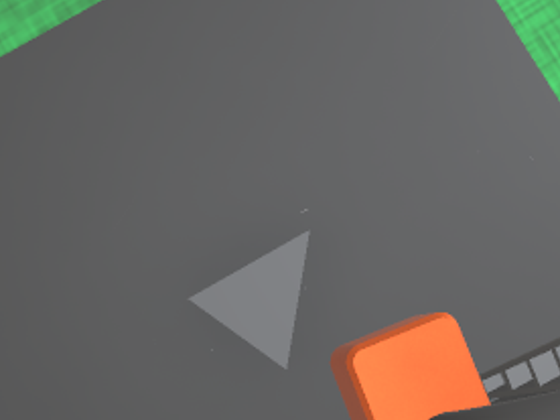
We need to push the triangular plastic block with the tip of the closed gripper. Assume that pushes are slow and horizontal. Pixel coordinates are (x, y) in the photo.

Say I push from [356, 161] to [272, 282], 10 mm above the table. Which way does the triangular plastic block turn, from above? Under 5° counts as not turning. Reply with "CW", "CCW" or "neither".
neither
